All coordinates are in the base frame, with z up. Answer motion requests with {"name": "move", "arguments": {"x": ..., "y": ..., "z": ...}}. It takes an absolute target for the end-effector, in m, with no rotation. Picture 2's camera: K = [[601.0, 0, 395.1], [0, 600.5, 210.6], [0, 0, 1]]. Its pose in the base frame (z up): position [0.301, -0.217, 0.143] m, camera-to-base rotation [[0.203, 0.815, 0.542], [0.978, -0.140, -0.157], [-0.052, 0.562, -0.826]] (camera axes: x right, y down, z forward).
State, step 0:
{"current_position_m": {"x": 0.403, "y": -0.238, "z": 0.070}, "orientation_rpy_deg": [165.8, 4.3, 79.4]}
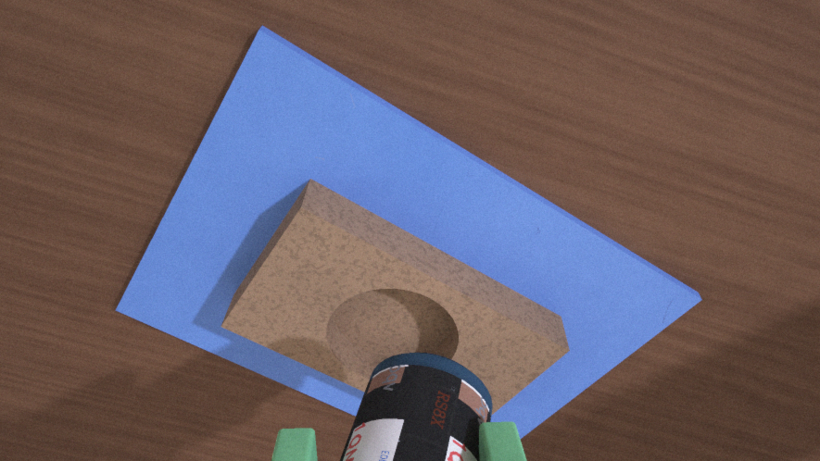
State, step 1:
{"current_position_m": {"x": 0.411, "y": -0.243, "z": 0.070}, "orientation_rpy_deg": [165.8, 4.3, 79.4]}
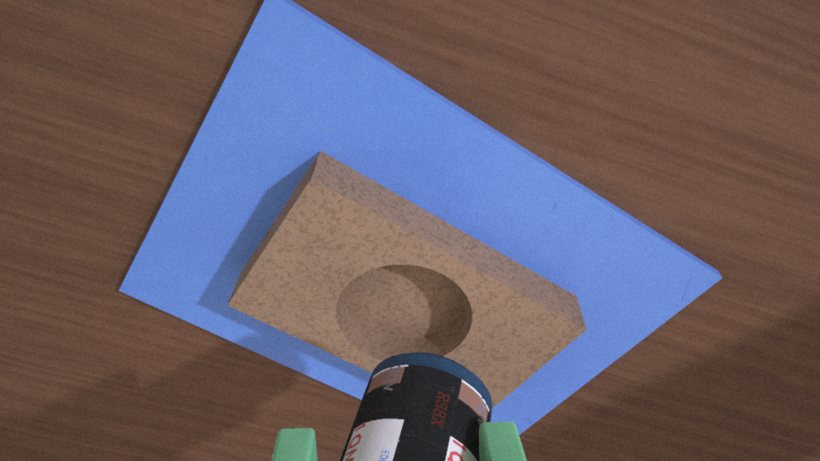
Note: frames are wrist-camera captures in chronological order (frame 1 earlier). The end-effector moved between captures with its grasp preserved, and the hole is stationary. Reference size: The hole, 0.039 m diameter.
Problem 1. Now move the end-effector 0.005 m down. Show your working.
Now at {"x": 0.411, "y": -0.243, "z": 0.070}
Move by {"x": 0.000, "y": 0.000, "z": -0.005}
x: 0.411 + 0.000 = 0.411
y: -0.243 + 0.000 = -0.243
z: 0.070 - 0.005 = 0.065
So: {"name": "move", "arguments": {"x": 0.411, "y": -0.243, "z": 0.065}}
